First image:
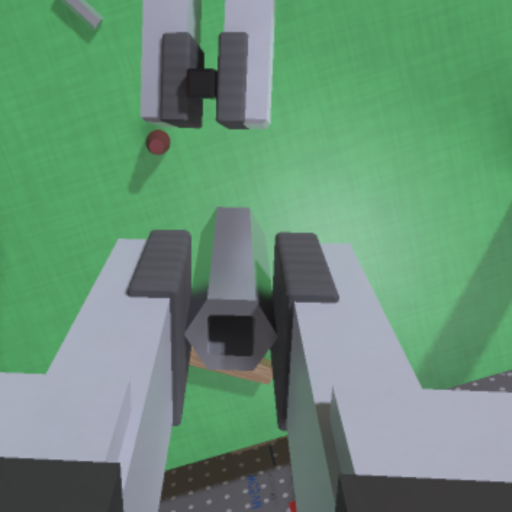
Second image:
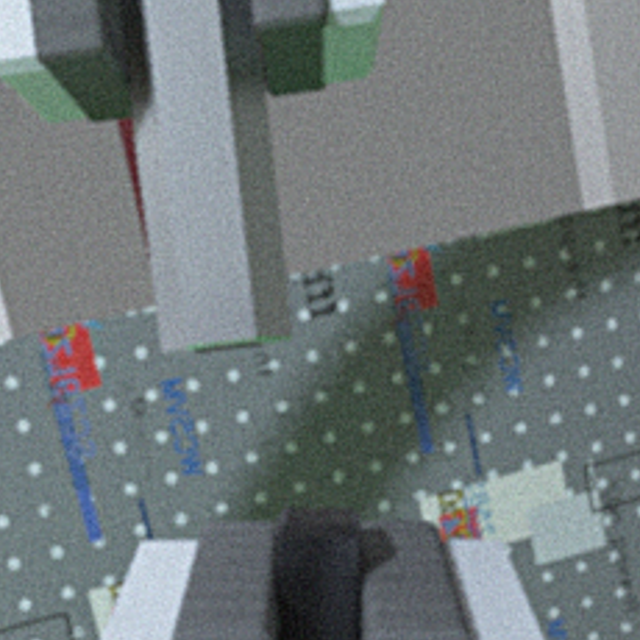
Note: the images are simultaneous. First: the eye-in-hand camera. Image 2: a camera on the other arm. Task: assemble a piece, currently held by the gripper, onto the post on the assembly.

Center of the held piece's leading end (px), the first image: (232, 232)
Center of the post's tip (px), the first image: (199, 83)
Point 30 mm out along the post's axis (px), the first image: (169, 76)
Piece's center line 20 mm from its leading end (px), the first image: (232, 274)
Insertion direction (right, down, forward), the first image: [0.17, -0.20, 0.97]
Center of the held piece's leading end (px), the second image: (227, 347)
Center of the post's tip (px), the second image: (319, 515)
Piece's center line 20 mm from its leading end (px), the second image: (203, 147)
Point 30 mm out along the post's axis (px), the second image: (316, 85)
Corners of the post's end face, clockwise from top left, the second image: (284, 507), (353, 506), (355, 525), (282, 525)
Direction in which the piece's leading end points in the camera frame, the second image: [0.12, 0.99, 0.09]
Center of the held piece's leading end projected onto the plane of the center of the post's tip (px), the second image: (230, 439)
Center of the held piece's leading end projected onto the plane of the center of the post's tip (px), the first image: (237, 223)

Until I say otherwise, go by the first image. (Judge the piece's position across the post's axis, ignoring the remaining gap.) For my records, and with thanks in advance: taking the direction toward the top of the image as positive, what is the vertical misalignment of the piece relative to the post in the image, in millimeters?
-31.3 mm

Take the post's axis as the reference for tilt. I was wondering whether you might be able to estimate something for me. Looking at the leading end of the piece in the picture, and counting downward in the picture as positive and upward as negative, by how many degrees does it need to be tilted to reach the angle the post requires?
+8.5°

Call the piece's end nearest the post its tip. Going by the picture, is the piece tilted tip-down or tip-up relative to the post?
tip-up

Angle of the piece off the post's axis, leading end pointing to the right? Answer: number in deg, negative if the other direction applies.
-5.9

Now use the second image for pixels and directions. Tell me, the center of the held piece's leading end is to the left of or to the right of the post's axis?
Left
